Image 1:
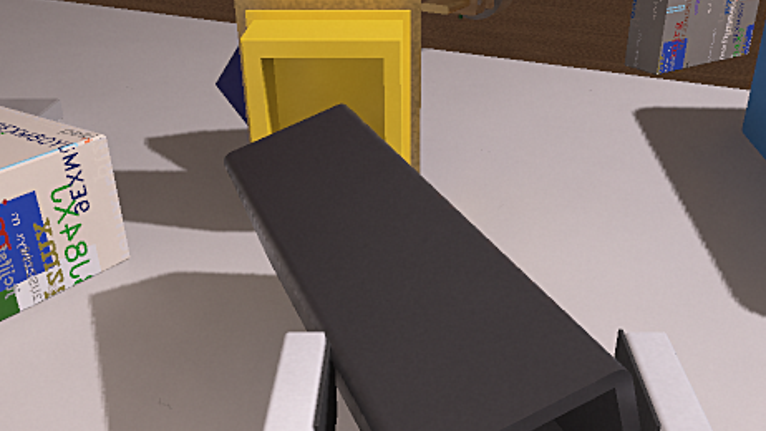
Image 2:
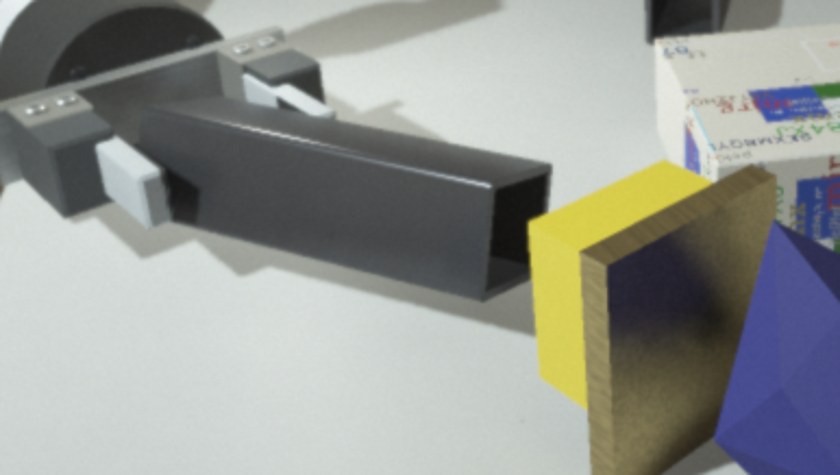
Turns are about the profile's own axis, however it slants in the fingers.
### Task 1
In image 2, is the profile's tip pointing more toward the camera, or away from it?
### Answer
Toward
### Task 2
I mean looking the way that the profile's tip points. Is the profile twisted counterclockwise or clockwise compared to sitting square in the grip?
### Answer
Counterclockwise
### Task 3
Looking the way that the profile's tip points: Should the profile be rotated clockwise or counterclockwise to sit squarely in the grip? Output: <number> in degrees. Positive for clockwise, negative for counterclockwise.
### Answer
17
